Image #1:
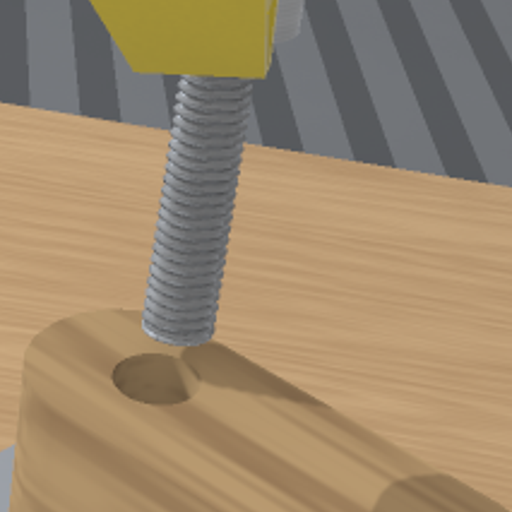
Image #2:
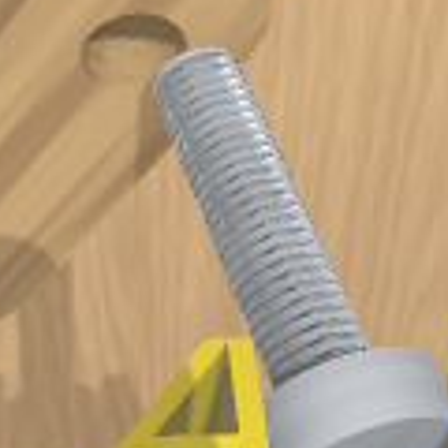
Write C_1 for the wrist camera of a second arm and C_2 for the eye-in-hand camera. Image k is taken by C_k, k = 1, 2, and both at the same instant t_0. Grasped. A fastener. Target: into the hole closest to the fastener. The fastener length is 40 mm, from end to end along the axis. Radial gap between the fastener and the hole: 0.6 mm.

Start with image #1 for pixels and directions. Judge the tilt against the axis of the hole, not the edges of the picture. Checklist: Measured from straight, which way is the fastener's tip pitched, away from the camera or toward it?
The tip is pitched 8.2° toward the camera.
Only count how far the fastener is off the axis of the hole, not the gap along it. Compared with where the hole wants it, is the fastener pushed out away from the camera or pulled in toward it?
Pushed out
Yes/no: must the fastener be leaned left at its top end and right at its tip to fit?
yes
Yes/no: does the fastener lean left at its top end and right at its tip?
no
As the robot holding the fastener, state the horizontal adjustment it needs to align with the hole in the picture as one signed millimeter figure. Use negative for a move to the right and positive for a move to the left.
+1.5 mm
